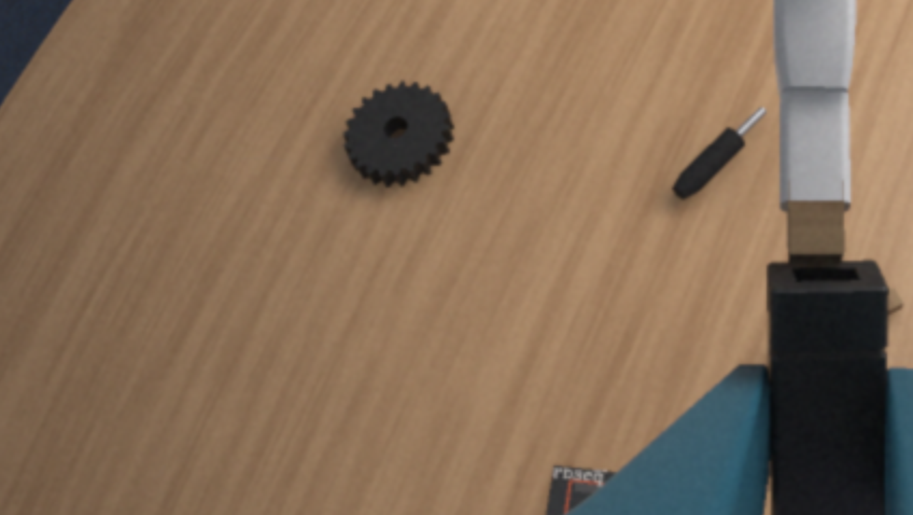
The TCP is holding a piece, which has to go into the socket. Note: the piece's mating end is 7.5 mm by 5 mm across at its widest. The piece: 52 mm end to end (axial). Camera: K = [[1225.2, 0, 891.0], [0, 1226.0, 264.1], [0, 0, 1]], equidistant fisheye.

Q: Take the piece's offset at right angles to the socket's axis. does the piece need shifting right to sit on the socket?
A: yes

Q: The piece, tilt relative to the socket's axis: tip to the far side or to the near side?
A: Near side
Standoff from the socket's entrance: 2 mm
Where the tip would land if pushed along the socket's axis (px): (816, 269)
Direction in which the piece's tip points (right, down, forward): [0.03, 0.96, -0.27]
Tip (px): (816, 258)
